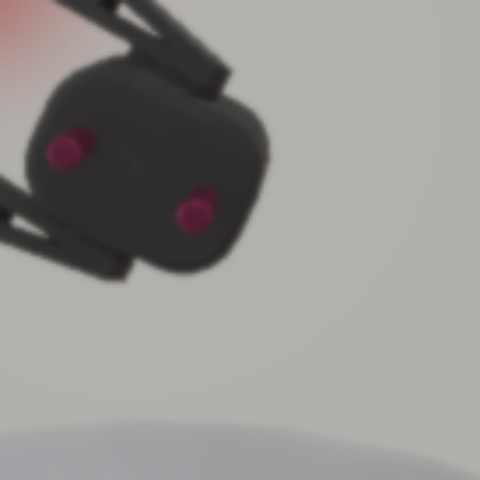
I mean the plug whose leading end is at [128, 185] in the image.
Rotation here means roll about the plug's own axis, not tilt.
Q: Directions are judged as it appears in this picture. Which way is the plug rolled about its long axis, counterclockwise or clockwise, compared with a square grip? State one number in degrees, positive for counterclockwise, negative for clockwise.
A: 1
